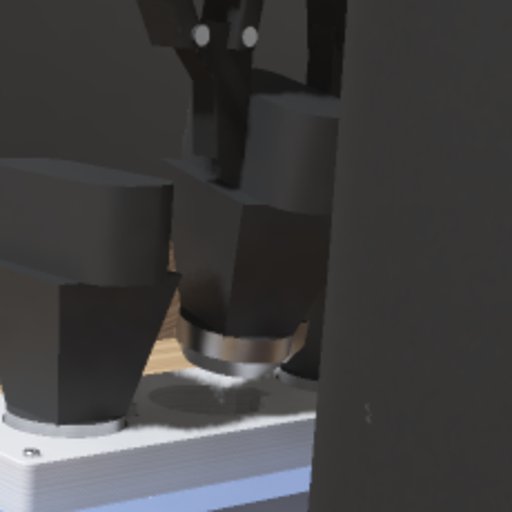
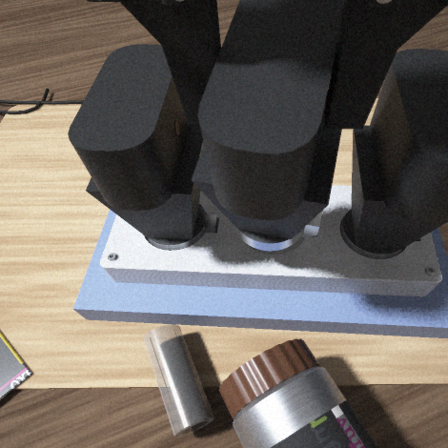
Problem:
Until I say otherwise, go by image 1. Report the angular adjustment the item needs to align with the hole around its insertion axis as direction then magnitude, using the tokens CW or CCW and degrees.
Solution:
CCW 10
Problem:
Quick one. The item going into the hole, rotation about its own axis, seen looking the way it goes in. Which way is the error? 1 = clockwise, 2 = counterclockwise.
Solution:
1
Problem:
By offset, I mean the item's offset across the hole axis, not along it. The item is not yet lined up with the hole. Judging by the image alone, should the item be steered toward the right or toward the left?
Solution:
Toward the left
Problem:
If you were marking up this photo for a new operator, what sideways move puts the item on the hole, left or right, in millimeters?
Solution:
Left, 5 mm
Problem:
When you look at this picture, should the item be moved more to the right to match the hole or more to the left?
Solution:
left
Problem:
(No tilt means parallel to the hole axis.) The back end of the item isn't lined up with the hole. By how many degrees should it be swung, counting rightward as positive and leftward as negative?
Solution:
-6°
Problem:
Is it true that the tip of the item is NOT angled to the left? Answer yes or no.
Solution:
no
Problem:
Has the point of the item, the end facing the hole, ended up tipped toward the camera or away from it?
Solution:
Away from it
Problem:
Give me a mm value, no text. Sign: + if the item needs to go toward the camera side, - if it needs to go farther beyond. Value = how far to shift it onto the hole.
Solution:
-8
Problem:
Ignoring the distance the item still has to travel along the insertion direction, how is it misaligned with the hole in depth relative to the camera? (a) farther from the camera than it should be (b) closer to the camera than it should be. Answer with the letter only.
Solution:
b
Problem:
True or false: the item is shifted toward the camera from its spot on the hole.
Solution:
True
